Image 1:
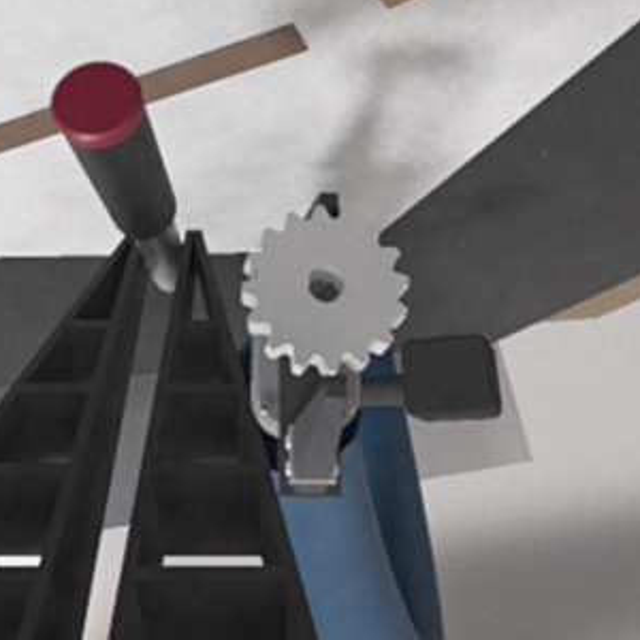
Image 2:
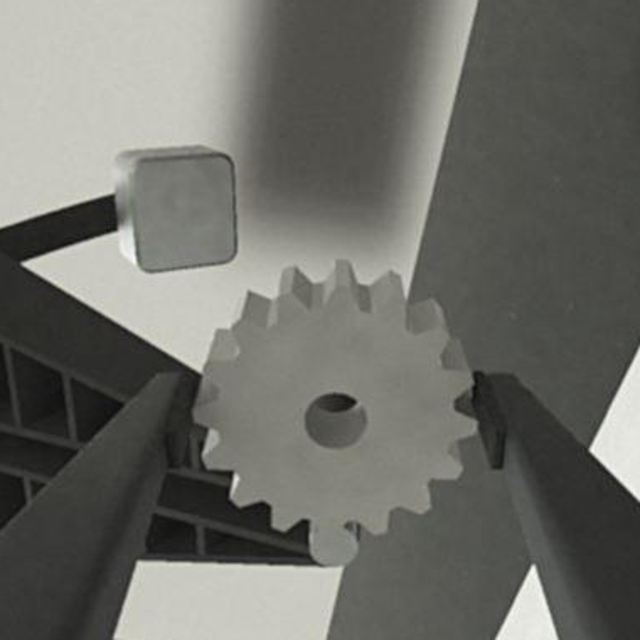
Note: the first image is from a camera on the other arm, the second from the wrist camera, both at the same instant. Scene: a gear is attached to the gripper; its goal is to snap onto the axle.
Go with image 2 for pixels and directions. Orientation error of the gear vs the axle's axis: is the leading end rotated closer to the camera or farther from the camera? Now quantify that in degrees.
Closer, 2°
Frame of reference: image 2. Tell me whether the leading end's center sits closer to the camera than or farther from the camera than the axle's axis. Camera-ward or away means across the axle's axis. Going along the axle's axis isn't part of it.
Closer
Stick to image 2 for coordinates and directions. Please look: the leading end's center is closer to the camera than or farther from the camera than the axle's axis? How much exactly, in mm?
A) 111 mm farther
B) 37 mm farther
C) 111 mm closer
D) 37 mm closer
D
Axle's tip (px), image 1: (172, 272)
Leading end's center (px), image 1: (325, 284)
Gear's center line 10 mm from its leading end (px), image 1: (322, 294)
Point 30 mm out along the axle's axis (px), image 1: (186, 304)
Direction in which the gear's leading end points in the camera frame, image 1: [0.04, -0.46, -0.89]
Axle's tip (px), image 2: (333, 547)
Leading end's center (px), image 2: (335, 386)
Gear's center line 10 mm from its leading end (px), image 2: (335, 414)
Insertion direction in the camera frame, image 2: [0.00, -0.40, 0.92]
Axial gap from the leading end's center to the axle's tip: 11 mm
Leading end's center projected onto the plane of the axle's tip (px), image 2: (335, 361)
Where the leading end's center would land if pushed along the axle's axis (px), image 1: (328, 271)
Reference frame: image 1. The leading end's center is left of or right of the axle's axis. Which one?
Right
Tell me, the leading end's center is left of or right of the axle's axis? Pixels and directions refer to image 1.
Right
